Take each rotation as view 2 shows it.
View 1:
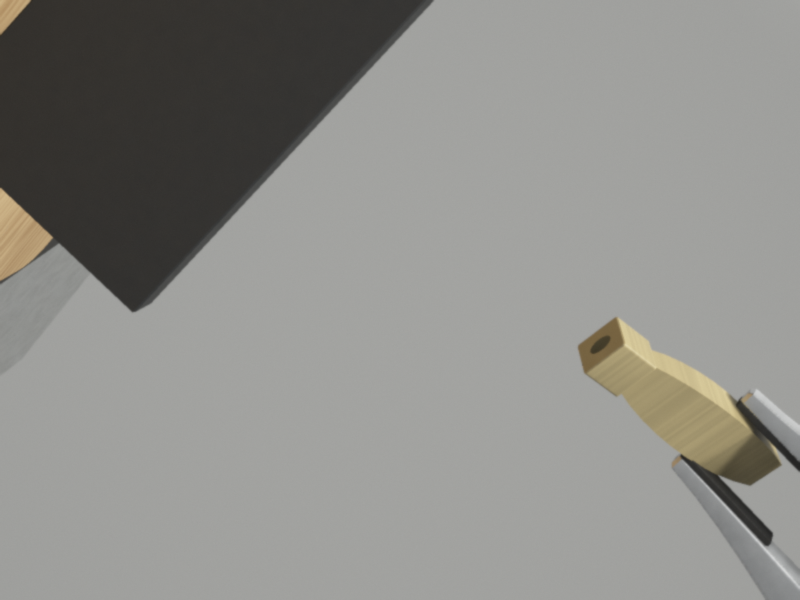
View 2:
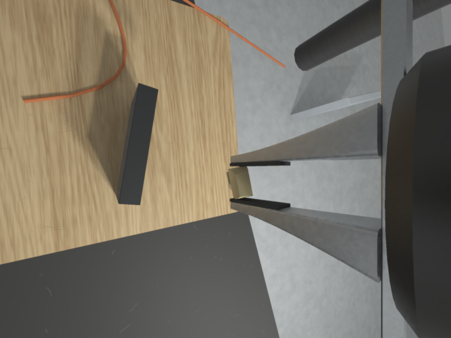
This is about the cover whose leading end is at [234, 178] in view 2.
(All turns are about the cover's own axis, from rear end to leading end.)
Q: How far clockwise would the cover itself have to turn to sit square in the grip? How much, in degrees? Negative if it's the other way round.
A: 11
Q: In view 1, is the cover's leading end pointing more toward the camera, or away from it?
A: toward
